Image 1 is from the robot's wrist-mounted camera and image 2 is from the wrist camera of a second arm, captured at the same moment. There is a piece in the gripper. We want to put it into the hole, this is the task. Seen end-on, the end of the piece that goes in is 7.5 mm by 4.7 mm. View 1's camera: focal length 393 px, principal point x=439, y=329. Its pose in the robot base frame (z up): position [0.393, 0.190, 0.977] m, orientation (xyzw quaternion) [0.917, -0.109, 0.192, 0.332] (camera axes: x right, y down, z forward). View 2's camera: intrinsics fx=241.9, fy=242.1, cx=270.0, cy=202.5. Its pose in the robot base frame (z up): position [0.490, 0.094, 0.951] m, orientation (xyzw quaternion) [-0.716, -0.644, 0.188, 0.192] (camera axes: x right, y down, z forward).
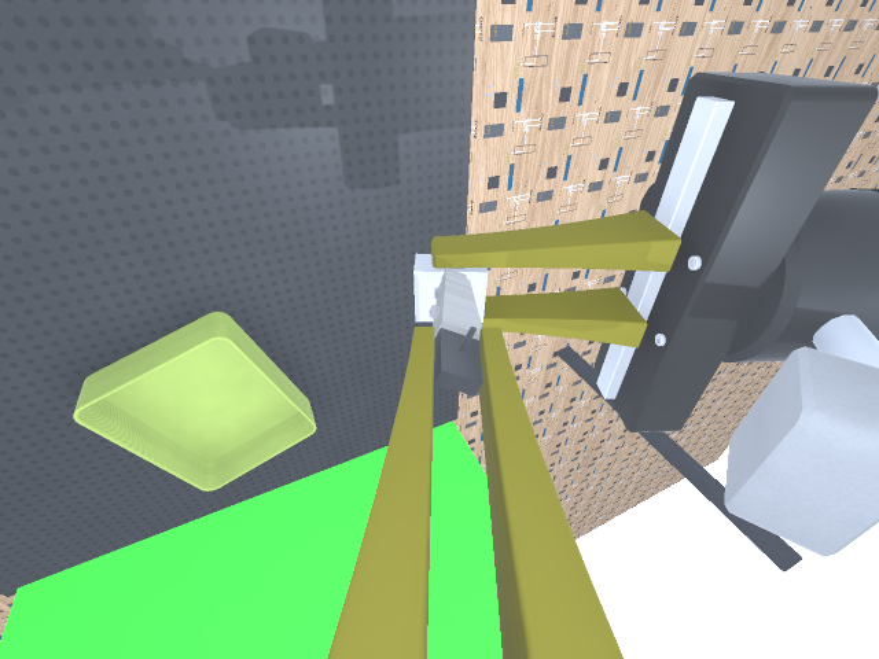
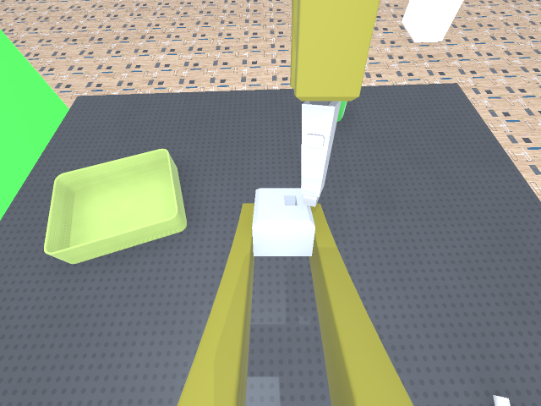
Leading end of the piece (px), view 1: x=453, y=276
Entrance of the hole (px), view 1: x=445, y=293
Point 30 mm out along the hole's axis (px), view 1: x=445, y=345
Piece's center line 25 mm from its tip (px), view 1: x=455, y=317
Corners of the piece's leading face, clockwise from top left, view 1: x=446, y=267, x=466, y=274, x=460, y=285, x=441, y=278
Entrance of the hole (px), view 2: x=290, y=200
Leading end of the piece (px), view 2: x=311, y=200
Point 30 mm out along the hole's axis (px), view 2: x=294, y=124
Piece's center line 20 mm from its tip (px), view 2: x=317, y=152
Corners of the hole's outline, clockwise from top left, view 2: x=283, y=195, x=295, y=195, x=297, y=205, x=284, y=205
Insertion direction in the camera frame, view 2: [0.00, 0.84, 0.55]
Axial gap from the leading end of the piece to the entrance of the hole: 2 mm
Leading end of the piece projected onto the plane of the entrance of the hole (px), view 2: x=311, y=204
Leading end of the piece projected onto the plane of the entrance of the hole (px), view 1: x=453, y=274
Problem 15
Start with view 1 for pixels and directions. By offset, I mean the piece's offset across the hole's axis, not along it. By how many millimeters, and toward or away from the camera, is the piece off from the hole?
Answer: 8 mm toward the camera.
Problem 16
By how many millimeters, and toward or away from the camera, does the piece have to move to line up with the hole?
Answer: 8 mm away from the camera.
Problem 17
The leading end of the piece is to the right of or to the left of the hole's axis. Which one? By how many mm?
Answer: 3 mm right
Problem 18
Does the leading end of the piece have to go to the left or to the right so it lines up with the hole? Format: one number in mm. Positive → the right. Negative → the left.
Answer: -3
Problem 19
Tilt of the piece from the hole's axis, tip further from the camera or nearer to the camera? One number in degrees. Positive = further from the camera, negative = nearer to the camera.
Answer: 0
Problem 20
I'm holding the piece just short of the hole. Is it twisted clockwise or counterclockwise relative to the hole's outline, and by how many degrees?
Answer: Clockwise, 22 degrees.
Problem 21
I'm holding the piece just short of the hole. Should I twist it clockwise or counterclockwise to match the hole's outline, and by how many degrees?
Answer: Counterclockwise, 22 degrees.
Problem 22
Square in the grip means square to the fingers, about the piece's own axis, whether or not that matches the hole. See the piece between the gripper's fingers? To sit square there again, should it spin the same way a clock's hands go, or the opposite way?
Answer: It should spin the opposite way to a clock's hands, by 22°.
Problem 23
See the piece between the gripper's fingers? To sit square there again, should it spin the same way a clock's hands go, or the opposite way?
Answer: It should spin the opposite way to a clock's hands, by 22°.
